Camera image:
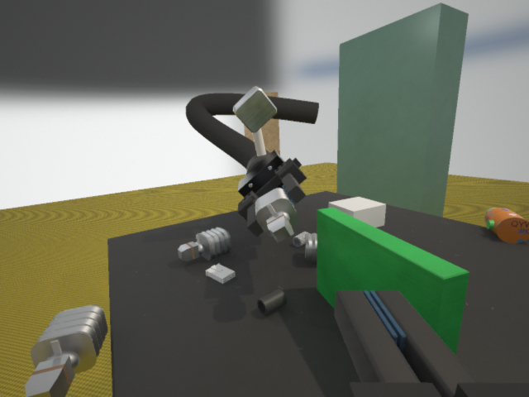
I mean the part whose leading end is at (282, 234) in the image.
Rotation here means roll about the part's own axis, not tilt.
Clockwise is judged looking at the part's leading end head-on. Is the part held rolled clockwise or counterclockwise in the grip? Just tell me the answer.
Clockwise
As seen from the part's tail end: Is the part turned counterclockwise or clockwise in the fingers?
Counterclockwise
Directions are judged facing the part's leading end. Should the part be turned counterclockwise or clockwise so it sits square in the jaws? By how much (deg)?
11° counterclockwise
